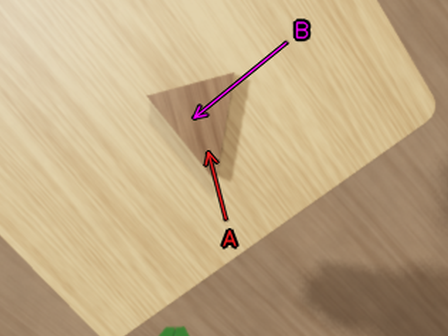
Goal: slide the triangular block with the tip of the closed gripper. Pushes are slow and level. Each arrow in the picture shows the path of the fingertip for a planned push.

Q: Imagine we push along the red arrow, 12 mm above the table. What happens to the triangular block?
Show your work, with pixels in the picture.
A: The push goes from [225, 219] to [208, 152].
In the picture, it goes mostly up.
The center of mass is at [199, 116].
The push's line passes through the center of mass.
Pushing up, through the center of mass, slides it with almost no turn.
Answer: It slides along with almost no turn.
